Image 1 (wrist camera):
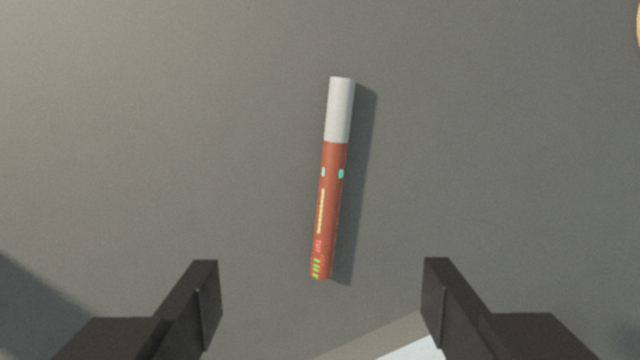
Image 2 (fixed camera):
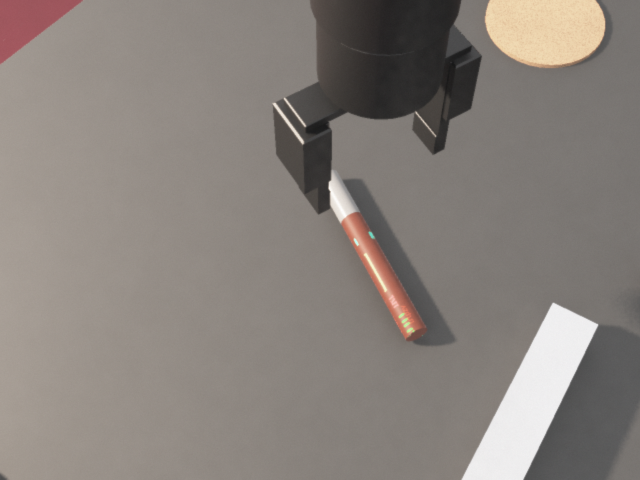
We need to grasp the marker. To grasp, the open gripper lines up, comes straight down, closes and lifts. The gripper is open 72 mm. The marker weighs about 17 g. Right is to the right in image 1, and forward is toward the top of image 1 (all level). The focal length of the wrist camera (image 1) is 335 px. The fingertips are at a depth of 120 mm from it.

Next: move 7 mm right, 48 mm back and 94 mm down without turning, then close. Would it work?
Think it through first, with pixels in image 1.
Open fingertips: [276, 271] and [384, 270]
Their height above the table: 31 mm
Way in: clear.
Between the pads: nothing. They close 15 mm short of it.
Answer: No
